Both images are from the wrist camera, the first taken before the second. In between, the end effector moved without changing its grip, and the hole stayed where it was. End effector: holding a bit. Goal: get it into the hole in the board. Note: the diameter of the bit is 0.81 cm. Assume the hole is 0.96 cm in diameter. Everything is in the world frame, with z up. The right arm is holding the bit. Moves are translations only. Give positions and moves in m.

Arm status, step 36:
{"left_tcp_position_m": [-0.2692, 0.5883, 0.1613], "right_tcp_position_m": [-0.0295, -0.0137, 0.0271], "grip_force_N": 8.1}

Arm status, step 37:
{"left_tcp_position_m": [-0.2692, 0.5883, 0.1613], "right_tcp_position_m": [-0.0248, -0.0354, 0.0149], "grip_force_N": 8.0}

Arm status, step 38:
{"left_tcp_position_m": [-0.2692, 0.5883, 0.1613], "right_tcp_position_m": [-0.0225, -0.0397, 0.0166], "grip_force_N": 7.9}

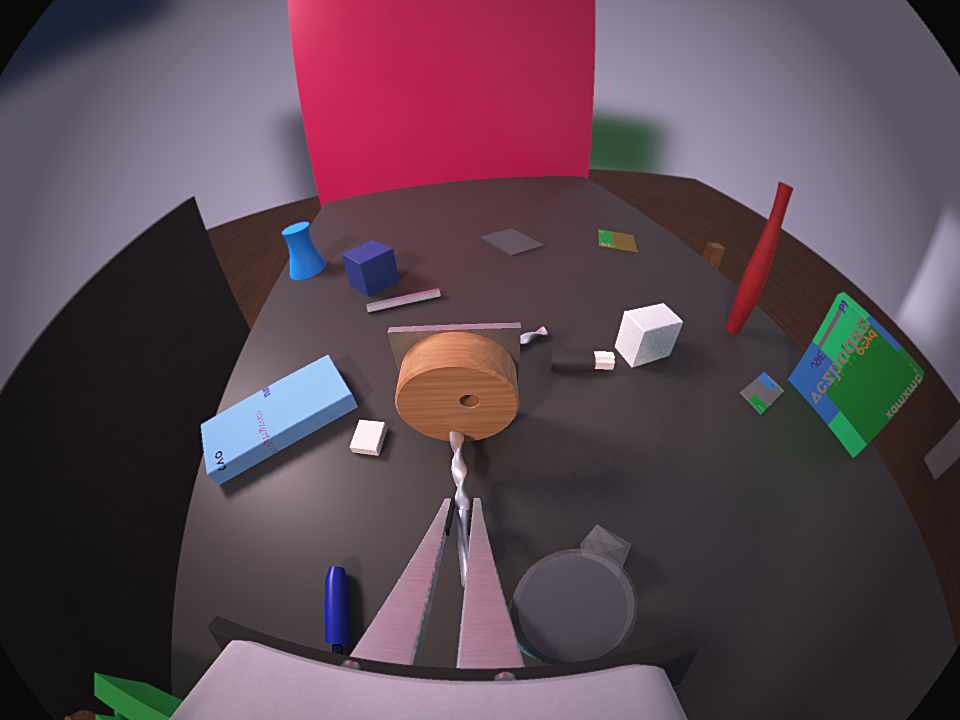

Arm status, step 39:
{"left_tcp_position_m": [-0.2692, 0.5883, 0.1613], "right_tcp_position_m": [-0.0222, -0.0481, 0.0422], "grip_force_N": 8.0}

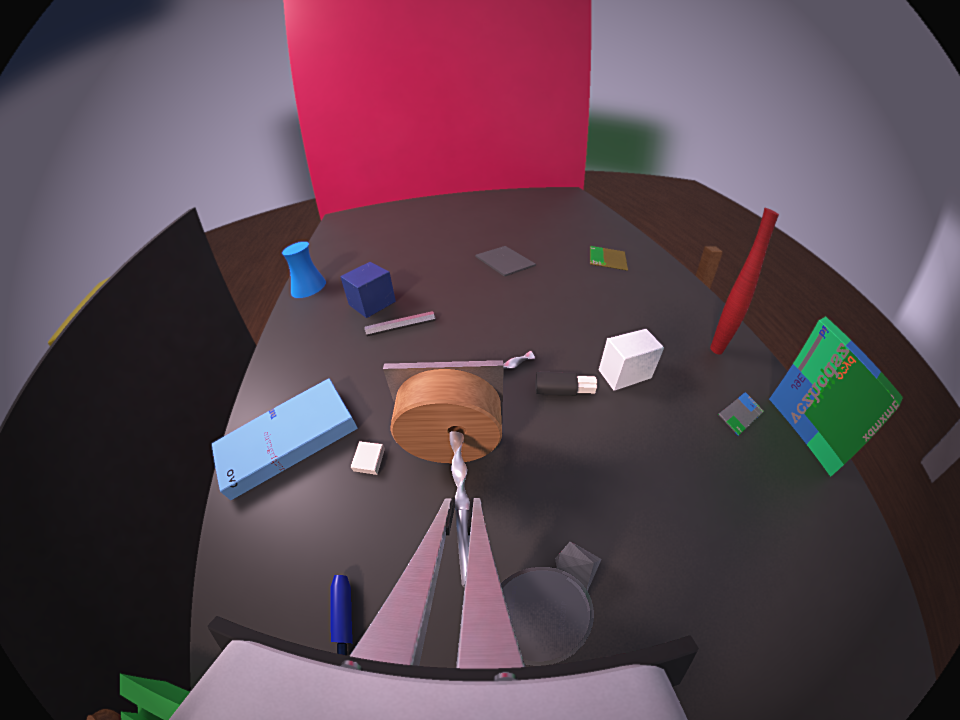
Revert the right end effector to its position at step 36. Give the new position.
[-0.0295, -0.0137, 0.0271]
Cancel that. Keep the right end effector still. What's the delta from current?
[0.0000, 0.0000, 0.0000]
